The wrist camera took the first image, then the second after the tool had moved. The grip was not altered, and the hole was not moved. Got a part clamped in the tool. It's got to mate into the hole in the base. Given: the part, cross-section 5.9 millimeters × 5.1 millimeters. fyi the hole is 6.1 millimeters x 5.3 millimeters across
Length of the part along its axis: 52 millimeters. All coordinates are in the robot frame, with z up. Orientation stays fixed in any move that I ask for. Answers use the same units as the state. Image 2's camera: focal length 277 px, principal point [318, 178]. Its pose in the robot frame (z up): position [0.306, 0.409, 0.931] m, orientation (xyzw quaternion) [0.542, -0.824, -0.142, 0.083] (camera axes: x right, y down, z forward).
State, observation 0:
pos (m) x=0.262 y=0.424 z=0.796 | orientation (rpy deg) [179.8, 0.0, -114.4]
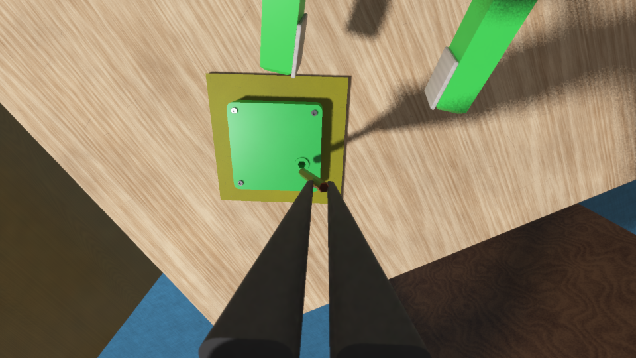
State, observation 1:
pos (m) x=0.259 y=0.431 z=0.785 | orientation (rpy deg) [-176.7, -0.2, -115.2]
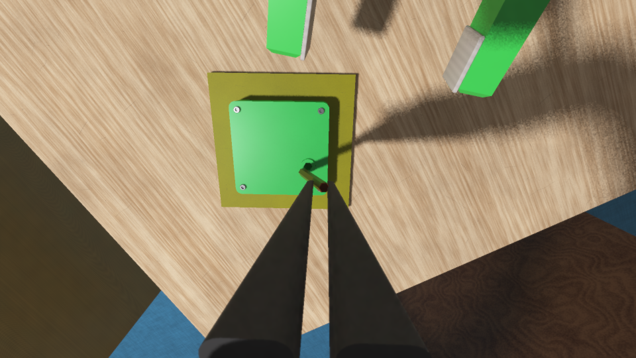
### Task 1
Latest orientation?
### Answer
[-176.7, -0.2, -115.2]

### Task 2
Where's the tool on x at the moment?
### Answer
0.259 m

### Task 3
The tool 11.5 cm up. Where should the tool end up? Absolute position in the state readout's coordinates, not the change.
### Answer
x=0.259 y=0.431 z=0.900
